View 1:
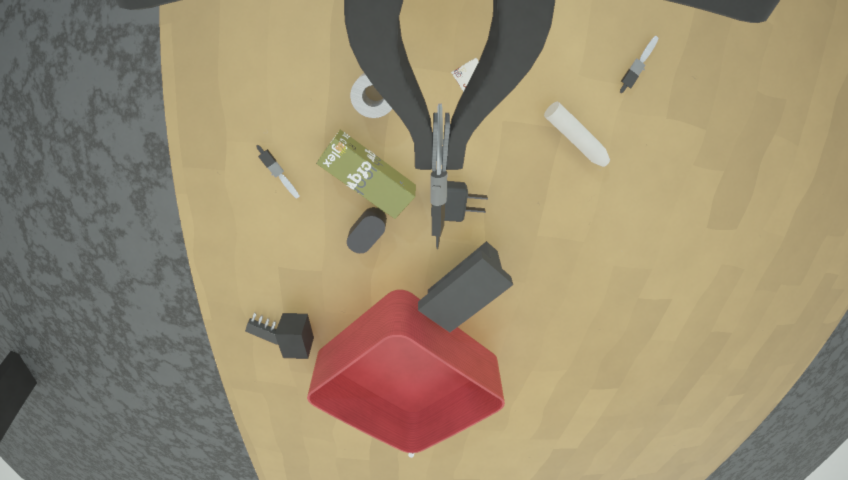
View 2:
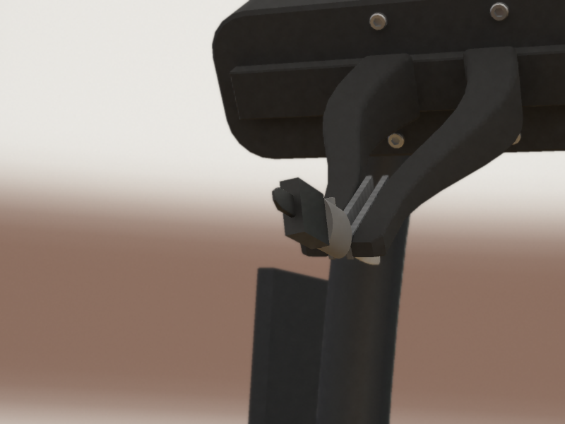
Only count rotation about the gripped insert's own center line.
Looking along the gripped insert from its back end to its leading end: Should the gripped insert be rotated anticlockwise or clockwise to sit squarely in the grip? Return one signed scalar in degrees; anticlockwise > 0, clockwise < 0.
11
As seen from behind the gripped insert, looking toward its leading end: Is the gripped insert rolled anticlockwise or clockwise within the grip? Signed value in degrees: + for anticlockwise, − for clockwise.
-11
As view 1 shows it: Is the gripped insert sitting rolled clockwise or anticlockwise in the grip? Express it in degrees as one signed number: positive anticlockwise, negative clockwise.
-11
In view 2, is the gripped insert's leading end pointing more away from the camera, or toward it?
Toward
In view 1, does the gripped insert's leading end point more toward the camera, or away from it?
Away
